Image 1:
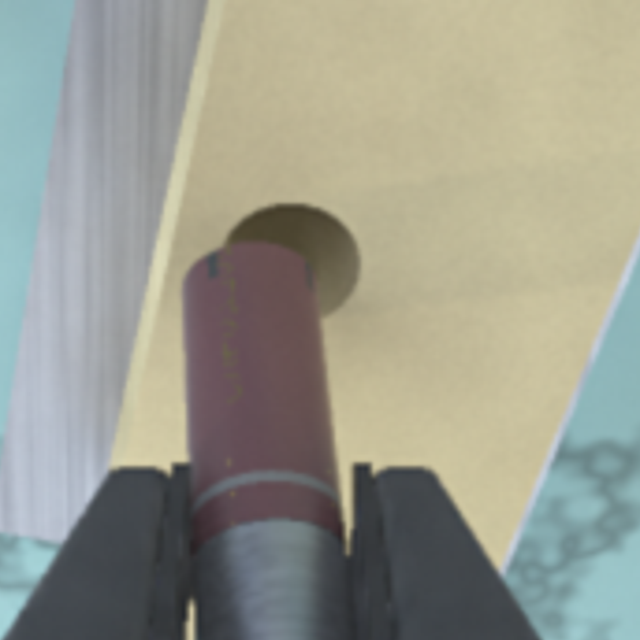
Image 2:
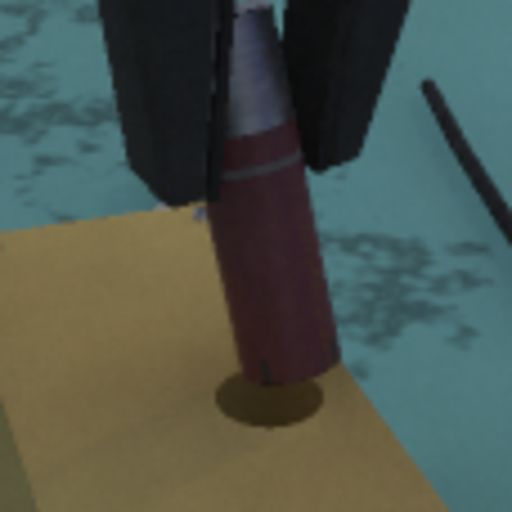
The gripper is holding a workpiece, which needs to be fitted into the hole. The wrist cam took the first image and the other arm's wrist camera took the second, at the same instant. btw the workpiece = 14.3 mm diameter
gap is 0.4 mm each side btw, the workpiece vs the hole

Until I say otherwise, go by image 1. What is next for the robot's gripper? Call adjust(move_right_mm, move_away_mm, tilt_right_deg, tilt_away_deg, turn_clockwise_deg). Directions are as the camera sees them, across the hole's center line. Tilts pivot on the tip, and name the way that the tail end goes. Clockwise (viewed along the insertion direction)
adjust(4.3, -1.0, -4, -16, 0)

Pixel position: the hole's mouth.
(289,265)

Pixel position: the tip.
(249,287)

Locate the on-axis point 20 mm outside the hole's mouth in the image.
(292,369)

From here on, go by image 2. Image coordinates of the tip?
(292,366)

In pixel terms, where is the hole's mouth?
(269,396)

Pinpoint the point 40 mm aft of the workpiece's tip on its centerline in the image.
(233,87)

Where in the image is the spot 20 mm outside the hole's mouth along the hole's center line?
(270,270)

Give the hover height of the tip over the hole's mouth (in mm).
3 mm

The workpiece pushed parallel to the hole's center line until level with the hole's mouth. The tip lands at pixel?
(291,383)

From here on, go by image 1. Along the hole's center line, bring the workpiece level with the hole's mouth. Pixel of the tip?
(249,273)

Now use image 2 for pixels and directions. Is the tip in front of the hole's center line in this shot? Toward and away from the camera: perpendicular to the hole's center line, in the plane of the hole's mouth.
no

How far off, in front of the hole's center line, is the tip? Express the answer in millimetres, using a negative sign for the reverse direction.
-3

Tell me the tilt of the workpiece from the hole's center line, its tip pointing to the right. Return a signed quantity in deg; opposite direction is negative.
12

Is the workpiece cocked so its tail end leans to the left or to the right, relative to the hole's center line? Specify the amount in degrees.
left, 12°
